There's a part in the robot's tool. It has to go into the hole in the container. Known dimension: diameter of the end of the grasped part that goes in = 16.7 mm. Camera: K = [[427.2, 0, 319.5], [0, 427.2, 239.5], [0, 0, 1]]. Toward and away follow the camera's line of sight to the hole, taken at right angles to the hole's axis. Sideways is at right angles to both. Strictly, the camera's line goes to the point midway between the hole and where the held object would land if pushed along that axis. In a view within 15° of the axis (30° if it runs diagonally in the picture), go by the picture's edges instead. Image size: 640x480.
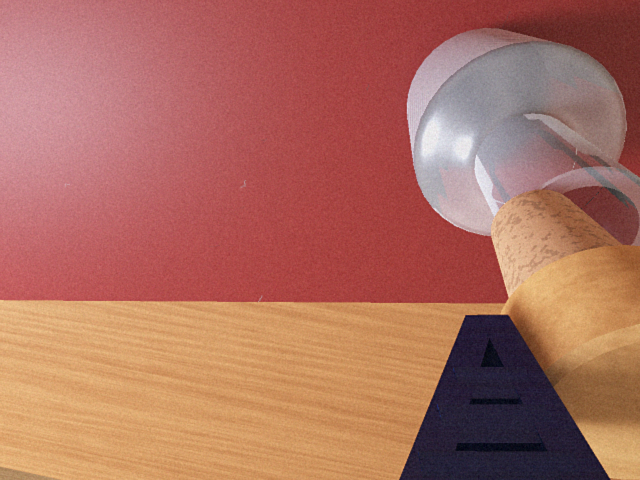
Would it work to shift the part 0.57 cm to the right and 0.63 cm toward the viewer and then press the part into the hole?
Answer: No. That move goes the wrong way. Swing the part's rear end 3° toward the viewer, pivoting on its leading end. Move the part 0.57 cm to the right and 0.63 cm away from the viewer. Then guide it straight in.
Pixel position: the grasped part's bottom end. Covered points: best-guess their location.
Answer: (533, 226)
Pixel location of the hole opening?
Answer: (582, 232)
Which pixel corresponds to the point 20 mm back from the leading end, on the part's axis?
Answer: (580, 300)
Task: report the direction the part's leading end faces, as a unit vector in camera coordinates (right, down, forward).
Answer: [0.11, -0.52, 0.85]
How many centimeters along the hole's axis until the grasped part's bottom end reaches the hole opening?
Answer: 0.05 cm
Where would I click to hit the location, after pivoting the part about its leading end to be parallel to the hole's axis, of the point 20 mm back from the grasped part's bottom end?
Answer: (576, 294)
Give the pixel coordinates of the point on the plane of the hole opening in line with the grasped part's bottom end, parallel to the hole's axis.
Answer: (532, 225)
